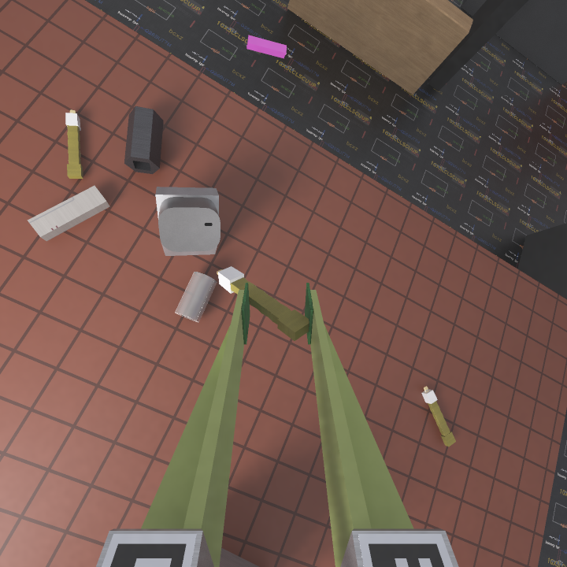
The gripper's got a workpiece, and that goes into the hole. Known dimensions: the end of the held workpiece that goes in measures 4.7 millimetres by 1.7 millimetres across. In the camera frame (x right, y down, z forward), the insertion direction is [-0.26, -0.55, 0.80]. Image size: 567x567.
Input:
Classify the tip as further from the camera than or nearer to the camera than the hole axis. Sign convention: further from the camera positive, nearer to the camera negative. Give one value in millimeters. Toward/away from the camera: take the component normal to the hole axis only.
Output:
2

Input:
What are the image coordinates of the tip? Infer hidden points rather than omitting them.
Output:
x=219, y=271

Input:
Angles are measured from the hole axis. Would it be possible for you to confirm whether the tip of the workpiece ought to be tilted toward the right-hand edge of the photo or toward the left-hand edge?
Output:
It ought to be tilted toward the right-hand edge.

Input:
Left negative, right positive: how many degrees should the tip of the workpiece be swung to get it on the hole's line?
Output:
27°

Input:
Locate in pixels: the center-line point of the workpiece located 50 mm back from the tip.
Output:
x=286, y=318

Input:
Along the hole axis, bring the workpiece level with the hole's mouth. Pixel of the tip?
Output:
x=209, y=226

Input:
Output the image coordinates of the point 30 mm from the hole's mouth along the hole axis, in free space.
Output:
x=212, y=243

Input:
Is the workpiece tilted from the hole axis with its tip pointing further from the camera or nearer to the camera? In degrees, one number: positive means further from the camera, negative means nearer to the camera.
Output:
-4

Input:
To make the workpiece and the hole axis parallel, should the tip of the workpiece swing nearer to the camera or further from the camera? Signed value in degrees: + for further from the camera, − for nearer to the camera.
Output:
4

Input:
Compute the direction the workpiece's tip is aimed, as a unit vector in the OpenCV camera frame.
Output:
[-0.68, -0.44, 0.59]

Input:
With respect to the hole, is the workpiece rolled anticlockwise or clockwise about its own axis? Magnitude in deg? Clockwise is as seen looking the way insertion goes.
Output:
Hard to tell from this view: probably between 8° clockwise and 27° anticlockwise. A closer look or another angle would help.

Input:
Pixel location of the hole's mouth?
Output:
x=208, y=224

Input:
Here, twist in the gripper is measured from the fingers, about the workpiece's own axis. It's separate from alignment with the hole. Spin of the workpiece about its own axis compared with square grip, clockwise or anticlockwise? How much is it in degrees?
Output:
Can't tell exactly from this view: somewhere between 23° clockwise and 12° anticlockwise. A closer look or another angle would help.
